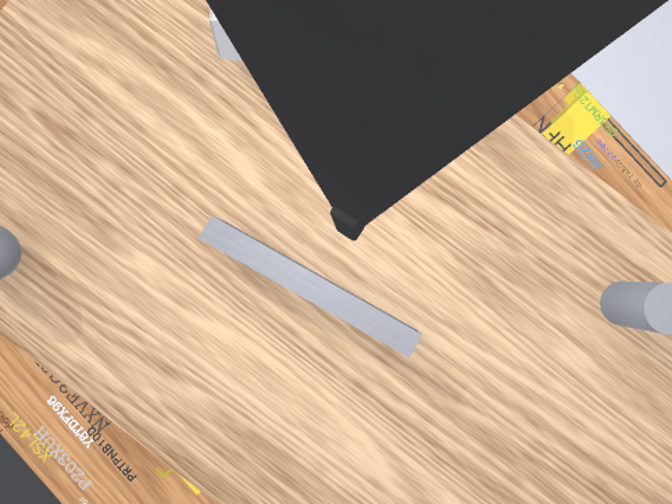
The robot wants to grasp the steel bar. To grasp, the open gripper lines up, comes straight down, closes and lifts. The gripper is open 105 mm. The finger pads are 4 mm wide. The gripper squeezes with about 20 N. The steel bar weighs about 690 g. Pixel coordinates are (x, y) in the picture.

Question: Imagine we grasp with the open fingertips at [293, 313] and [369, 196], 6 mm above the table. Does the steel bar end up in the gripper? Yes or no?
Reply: Yes
